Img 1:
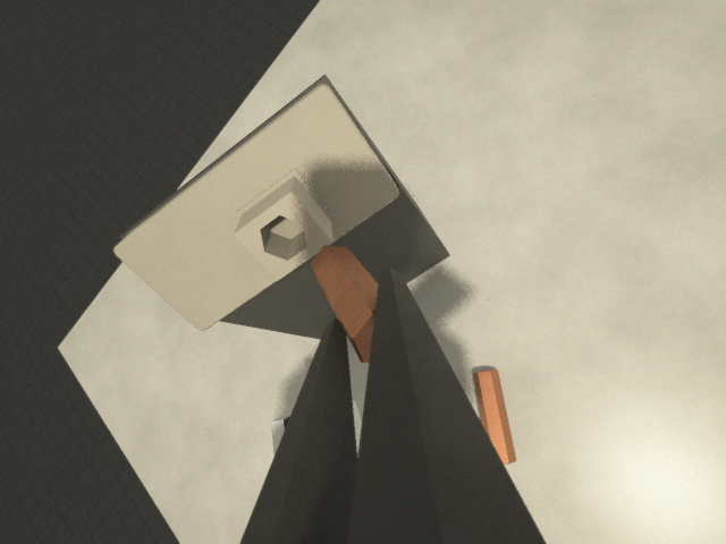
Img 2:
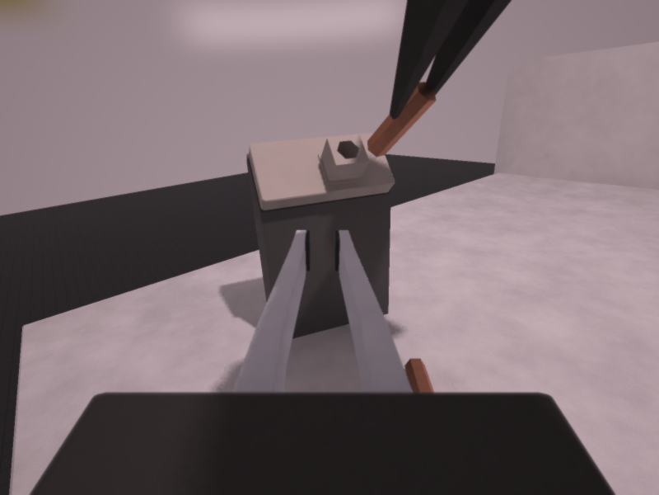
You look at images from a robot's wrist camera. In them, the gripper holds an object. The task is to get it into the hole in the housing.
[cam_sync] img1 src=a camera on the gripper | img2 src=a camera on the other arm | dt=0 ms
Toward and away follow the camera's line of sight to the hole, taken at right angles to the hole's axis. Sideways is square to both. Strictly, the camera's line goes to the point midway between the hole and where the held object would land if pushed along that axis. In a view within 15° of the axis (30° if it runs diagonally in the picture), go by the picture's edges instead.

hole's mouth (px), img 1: (283,238)
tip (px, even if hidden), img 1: (332,264)
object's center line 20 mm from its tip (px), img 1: (346,285)
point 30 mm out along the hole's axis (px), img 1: (277,275)
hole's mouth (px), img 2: (348,149)
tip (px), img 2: (375,148)
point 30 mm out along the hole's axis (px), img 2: (360,121)
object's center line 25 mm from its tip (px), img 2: (396,125)
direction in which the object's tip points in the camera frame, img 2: [-0.41, 0.37, 0.83]
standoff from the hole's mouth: 0.0164 m
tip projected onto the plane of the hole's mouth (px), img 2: (368,162)
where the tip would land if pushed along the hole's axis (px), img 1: (330,245)

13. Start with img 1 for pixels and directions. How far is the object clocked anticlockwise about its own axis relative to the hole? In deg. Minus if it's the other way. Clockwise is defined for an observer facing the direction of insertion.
14

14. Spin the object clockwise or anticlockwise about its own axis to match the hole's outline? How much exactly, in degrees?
clockwise, 14 degrees

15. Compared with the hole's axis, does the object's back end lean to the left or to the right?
right

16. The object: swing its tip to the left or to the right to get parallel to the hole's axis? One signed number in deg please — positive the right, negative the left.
11

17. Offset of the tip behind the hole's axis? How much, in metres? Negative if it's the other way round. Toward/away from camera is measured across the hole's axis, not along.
0.0018

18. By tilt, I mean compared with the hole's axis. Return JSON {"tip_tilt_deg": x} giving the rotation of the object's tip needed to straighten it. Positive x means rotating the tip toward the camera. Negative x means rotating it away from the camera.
{"tip_tilt_deg": 7}

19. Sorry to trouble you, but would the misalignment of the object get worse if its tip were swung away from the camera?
Yes

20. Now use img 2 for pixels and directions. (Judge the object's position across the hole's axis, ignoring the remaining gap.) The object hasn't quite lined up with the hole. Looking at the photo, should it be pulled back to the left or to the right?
It should be pulled back to the left.

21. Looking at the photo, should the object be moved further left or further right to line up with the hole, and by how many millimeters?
Further left, 17.8 mm
